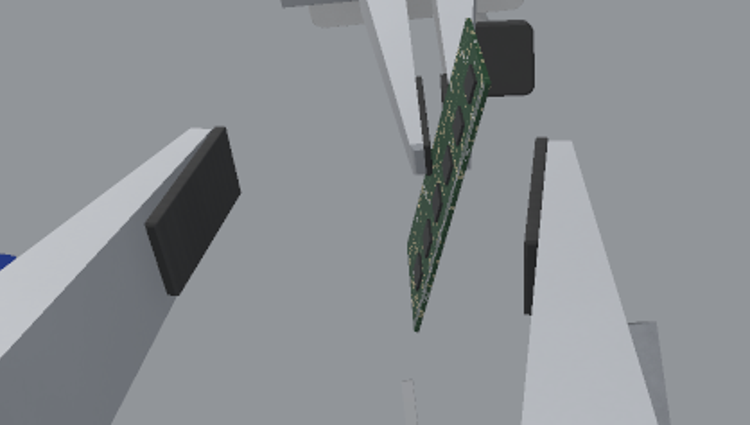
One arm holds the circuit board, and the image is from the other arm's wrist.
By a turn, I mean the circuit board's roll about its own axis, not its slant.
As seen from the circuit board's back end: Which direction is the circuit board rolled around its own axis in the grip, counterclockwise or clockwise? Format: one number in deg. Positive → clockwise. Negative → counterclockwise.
-18
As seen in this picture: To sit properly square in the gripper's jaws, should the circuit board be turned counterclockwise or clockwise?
Counterclockwise
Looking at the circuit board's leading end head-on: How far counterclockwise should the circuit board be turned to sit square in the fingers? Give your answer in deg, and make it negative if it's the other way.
18
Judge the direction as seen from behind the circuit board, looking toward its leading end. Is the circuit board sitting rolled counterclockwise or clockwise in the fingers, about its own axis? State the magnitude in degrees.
Counterclockwise, 18°
